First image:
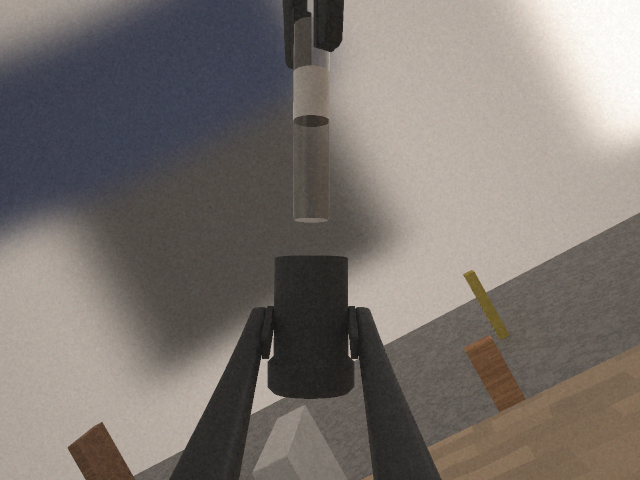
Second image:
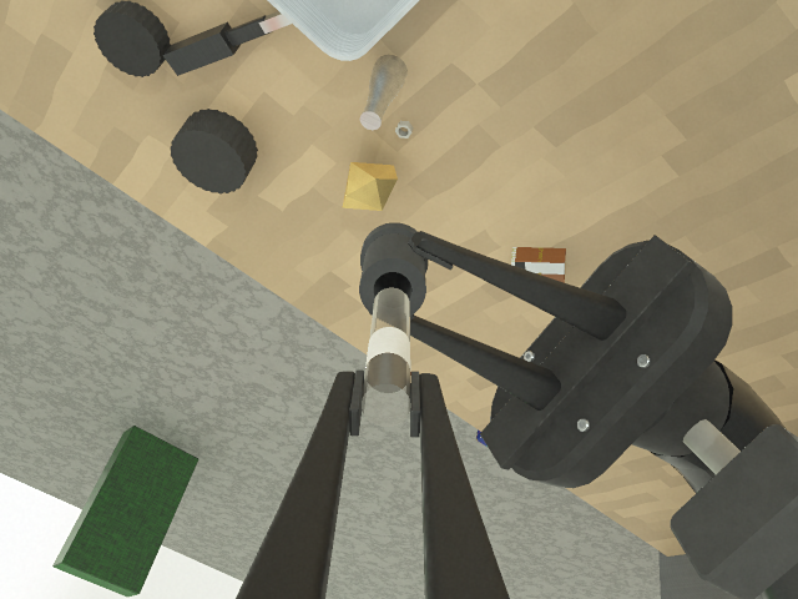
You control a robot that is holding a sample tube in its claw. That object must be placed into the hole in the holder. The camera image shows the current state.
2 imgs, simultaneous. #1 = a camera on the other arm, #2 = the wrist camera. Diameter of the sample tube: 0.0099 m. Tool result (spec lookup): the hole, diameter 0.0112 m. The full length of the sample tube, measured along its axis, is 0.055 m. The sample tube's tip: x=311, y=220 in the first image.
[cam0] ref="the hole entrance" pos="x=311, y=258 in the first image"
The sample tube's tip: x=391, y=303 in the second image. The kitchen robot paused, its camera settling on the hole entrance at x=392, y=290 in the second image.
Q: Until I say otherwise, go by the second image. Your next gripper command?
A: It's lined up and straight, so slide it straight in.
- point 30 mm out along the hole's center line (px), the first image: x=311, y=147
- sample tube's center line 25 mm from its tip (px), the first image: x=311, y=129
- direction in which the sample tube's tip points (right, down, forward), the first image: [0.00, 0.99, -0.11]
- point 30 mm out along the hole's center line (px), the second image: x=390, y=333
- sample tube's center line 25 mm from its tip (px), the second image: x=389, y=342
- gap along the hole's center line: 10.2 mm
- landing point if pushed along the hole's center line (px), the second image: x=392, y=290
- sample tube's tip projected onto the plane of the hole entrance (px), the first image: x=311, y=258

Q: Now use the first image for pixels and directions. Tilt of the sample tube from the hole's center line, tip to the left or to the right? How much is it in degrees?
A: 0 degrees
